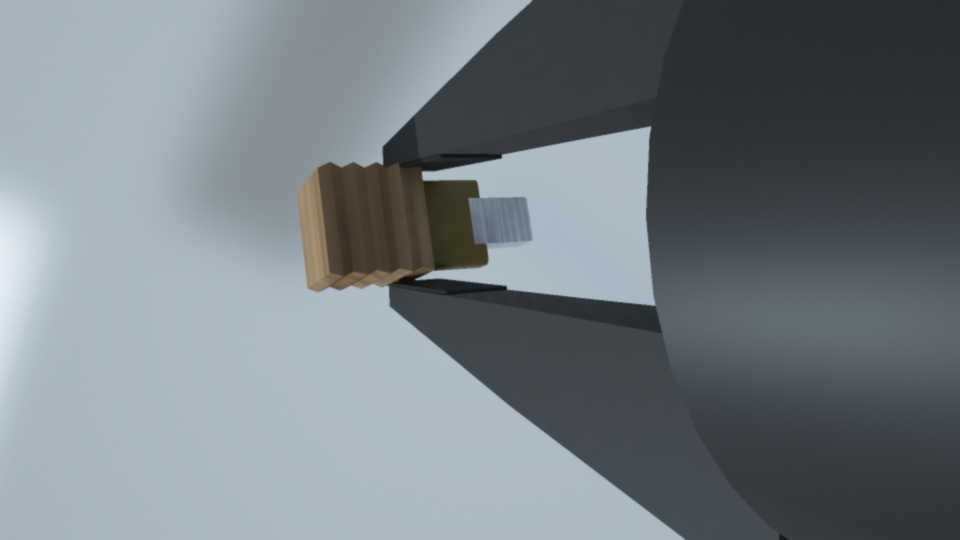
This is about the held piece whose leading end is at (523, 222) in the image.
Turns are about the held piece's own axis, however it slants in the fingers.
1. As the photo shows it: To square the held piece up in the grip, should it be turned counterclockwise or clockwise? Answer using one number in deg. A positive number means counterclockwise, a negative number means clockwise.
-13
